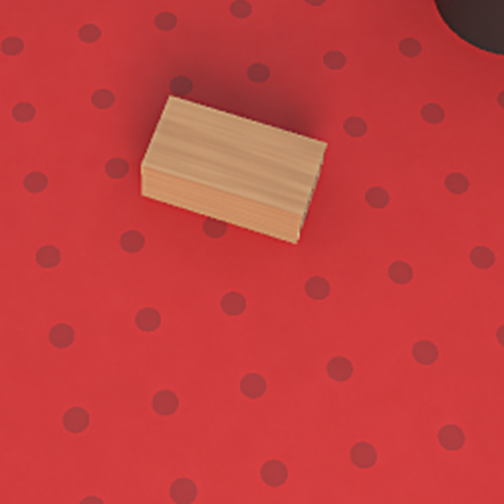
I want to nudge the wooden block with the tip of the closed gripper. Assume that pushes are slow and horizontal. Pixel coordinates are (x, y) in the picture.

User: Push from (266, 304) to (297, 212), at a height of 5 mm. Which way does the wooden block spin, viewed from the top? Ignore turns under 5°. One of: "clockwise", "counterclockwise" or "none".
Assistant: counterclockwise

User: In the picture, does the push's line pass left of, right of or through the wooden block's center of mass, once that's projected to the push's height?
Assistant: Right of it

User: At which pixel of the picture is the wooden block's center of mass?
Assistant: (232, 169)

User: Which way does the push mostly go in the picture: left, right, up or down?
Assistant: up
